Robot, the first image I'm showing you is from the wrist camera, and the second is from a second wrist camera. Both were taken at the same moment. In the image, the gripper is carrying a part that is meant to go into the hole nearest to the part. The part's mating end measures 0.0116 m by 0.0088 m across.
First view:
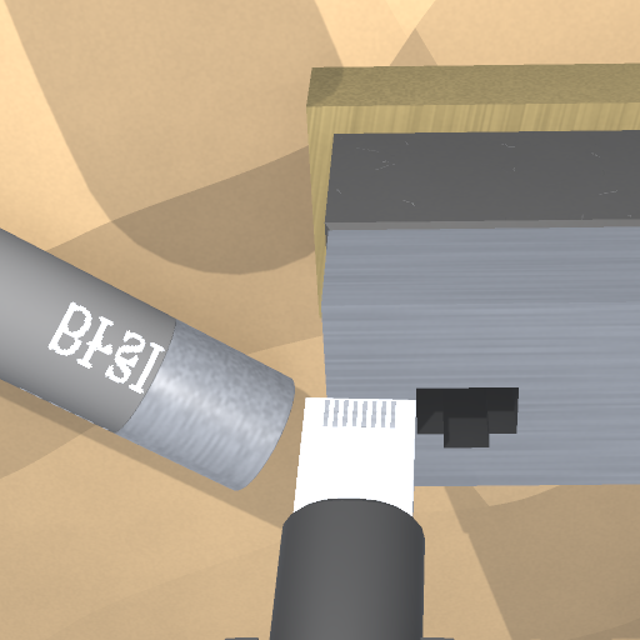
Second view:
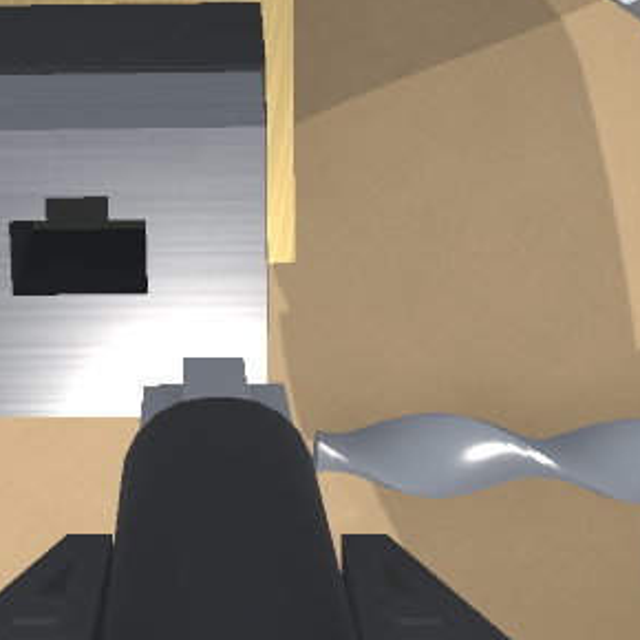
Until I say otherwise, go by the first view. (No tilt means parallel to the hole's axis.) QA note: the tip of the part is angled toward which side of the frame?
Right

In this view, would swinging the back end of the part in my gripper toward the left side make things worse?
Yes

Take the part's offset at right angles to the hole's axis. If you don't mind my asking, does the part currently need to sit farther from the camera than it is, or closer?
farther

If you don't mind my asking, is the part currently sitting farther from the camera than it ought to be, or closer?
closer

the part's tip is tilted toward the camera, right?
yes

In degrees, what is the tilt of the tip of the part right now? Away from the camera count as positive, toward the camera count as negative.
-11.7°

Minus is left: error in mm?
-11.9 mm

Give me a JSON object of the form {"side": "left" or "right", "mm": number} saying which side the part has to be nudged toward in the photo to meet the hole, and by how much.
{"side": "right", "mm": 11.9}

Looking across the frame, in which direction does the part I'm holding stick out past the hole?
To the left.
